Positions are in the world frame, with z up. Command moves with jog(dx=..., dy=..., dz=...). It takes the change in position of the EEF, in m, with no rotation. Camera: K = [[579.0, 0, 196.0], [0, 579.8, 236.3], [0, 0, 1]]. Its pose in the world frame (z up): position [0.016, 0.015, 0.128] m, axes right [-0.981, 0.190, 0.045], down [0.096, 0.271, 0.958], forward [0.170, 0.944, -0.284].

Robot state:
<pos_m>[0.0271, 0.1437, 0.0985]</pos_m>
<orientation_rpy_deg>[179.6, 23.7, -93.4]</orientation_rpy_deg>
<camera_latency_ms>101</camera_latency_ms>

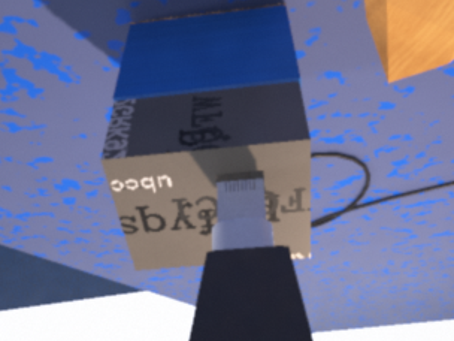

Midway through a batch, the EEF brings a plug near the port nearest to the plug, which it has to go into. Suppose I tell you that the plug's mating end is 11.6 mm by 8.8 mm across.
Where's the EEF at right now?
[0.0271, 0.1437, 0.0985]
